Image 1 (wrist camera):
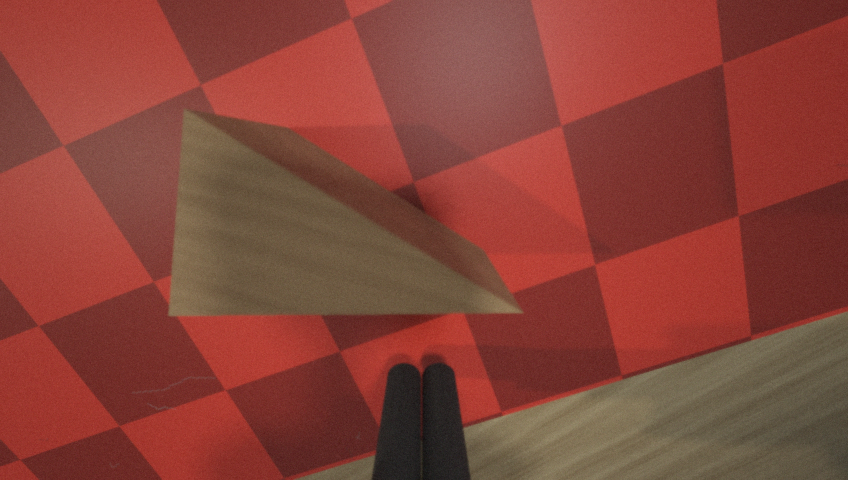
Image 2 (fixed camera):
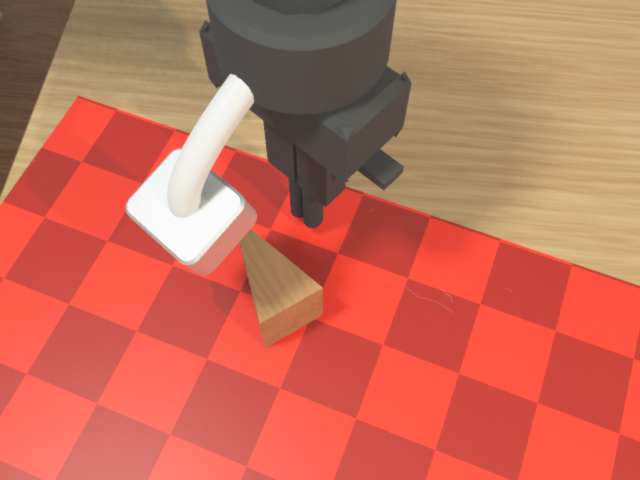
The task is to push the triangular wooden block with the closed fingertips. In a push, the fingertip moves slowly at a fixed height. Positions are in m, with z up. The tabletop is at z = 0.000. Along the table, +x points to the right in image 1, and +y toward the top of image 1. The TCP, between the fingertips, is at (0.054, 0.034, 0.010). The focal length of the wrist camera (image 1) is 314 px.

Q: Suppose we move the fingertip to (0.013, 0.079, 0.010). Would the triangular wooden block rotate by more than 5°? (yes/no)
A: yes

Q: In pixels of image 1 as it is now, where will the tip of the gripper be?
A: (267, 239)
